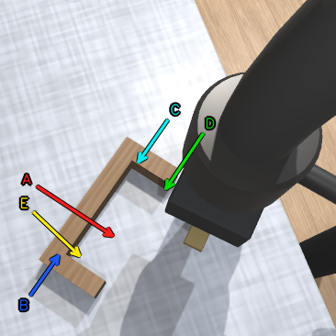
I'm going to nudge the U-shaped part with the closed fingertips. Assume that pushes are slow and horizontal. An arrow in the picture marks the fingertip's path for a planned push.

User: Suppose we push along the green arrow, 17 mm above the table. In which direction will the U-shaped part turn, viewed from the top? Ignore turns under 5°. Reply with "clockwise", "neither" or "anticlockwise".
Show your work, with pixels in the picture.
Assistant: The push goes from [202, 133] to [166, 188].
In the picture, it goes mostly down.
The center of mass is at [102, 210].
The push's line passes right of the center of mass.
Pushing down, right of the center of mass, turns it clockwise.
Answer: clockwise
